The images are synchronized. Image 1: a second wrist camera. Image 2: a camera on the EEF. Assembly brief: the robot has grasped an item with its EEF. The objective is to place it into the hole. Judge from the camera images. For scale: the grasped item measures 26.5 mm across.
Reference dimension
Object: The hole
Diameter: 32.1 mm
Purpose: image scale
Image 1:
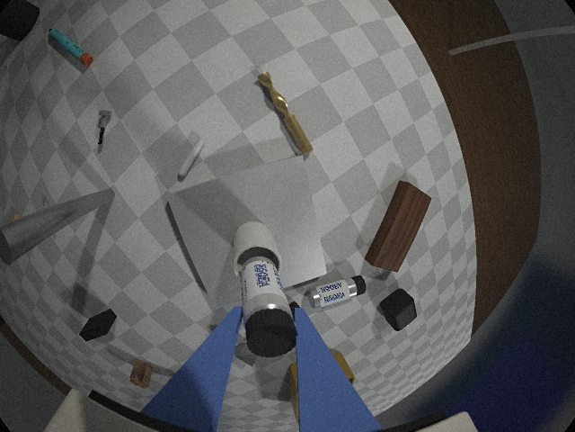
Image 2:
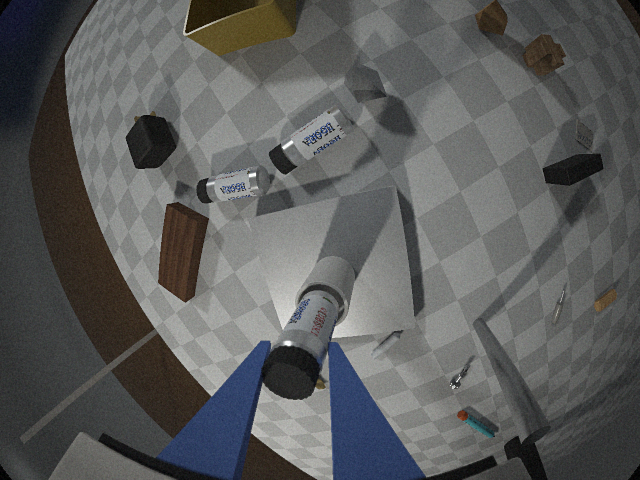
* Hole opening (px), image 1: (257, 266)
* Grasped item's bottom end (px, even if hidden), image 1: (258, 271)
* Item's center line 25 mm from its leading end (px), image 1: (262, 290)
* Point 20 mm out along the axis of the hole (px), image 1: (260, 281)
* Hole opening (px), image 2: (321, 306)
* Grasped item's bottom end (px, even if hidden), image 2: (320, 306)
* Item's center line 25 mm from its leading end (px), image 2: (311, 327)
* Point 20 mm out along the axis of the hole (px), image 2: (314, 322)
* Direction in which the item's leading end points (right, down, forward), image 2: [0.21, -0.25, 0.95]
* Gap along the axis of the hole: 0.3 cm
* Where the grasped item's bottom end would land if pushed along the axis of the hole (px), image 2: (321, 304)
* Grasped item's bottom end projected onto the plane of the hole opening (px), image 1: (257, 268)
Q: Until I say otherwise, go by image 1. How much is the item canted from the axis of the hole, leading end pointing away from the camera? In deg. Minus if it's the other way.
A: 0.0
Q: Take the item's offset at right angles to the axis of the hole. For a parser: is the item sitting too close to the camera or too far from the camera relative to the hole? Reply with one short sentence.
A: It is too far from the camera.
